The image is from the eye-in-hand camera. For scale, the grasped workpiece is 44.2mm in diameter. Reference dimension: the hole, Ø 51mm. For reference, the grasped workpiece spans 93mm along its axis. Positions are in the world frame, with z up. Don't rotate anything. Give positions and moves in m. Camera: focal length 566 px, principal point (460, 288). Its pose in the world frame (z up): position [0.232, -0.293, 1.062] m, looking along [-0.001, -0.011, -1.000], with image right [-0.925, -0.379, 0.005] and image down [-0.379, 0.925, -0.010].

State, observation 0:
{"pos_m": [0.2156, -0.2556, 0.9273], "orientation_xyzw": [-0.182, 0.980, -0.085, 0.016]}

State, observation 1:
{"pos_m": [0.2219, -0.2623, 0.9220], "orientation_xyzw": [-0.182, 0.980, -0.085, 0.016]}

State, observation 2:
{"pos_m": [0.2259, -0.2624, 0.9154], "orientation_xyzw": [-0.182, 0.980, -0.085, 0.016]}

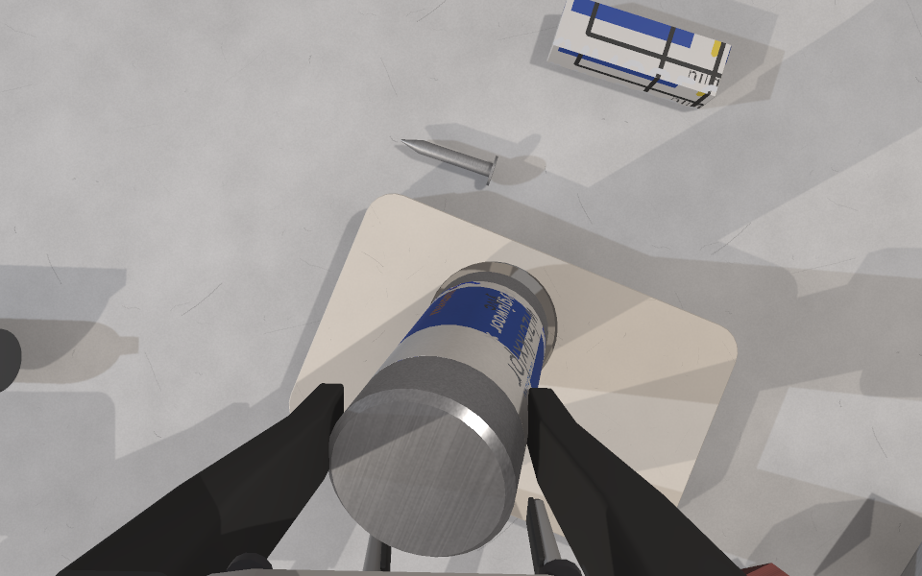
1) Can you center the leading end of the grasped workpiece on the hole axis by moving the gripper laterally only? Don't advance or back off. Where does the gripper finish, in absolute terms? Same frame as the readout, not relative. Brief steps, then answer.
Now at [0.2259, -0.2624, 0.9154]
Move by [-0.0017, 0.0000, 0.0000]
x: 0.2259 - 0.0017 = 0.2242
y: -0.2624 + 0.0000 = -0.2624
z: 0.9154 + 0.0000 = 0.9154
=> [0.2242, -0.2624, 0.9154]
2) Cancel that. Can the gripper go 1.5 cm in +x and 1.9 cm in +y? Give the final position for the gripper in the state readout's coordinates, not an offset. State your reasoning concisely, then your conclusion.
Now at [0.2259, -0.2624, 0.9154]
Move by [0.0150, 0.0190, 0.0000]
x: 0.2259 + 0.0150 = 0.2409
y: -0.2624 + 0.0190 = -0.2434
z: 0.9154 + 0.0000 = 0.9154
=> [0.2409, -0.2434, 0.9154]
